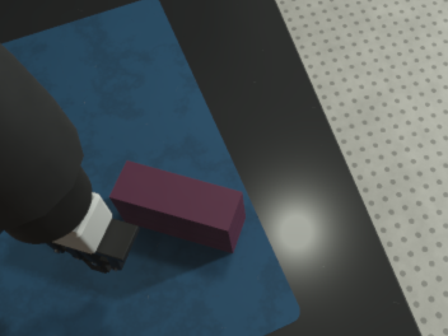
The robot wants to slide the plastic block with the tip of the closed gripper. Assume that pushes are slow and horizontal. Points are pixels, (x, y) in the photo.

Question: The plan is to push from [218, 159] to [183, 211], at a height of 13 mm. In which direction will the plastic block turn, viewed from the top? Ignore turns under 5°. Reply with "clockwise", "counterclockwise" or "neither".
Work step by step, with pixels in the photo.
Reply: In the photo, it goes mostly down.
The center of mass is at [180, 207]. Projected to the push's height, it's at [183, 213].
The push's line passes through the center of mass.
Pushing down, through the center of mass, slides it with almost no turn.
Answer: neither
